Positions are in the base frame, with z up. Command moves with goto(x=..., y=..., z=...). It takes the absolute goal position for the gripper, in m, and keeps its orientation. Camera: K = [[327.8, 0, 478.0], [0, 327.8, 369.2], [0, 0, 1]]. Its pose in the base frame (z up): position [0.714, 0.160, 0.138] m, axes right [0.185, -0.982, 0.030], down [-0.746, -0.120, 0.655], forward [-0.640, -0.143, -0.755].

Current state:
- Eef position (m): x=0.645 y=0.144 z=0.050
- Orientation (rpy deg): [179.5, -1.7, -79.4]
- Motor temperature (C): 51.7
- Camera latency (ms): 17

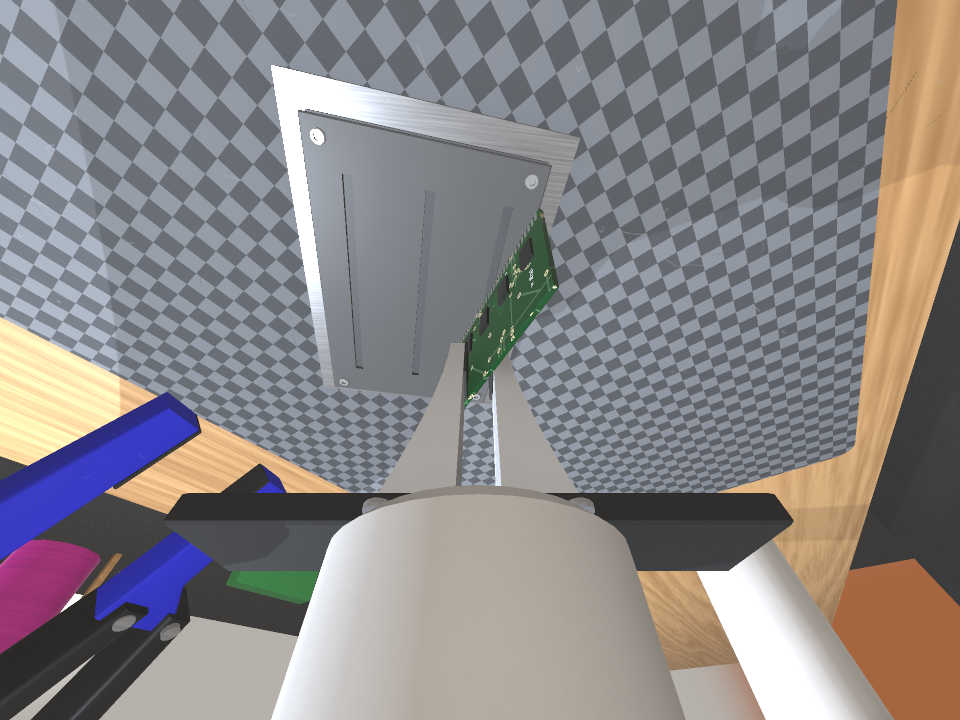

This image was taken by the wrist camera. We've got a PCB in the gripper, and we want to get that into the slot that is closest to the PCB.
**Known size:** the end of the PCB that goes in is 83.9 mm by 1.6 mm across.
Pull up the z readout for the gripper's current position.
0.050 m

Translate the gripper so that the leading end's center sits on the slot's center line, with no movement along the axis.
goto(x=0.637, y=0.141, z=0.050)

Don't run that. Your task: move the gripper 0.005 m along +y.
goto(x=0.645, y=0.149, z=0.050)
